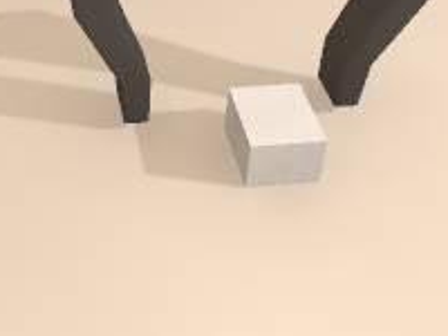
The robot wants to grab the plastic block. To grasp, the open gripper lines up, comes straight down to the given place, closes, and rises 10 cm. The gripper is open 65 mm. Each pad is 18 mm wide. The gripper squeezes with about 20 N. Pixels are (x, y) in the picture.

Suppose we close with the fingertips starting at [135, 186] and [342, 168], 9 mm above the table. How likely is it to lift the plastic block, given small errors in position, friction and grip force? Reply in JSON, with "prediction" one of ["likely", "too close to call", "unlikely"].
{"prediction": "too close to call"}
